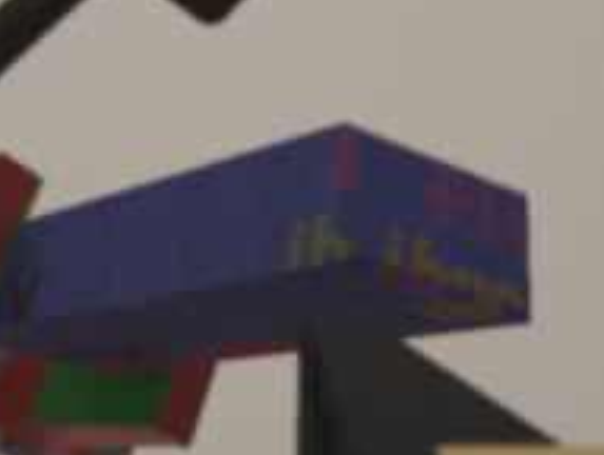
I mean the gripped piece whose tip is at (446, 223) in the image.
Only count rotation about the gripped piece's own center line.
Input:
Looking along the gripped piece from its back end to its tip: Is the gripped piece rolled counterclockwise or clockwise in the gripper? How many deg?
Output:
clockwise, 14 degrees

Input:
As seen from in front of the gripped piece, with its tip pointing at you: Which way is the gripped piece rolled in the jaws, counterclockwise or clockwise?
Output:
counterclockwise

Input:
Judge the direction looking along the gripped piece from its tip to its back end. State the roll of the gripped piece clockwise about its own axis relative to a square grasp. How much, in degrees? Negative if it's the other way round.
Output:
-14

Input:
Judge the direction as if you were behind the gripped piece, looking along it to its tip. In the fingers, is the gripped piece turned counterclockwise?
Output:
no
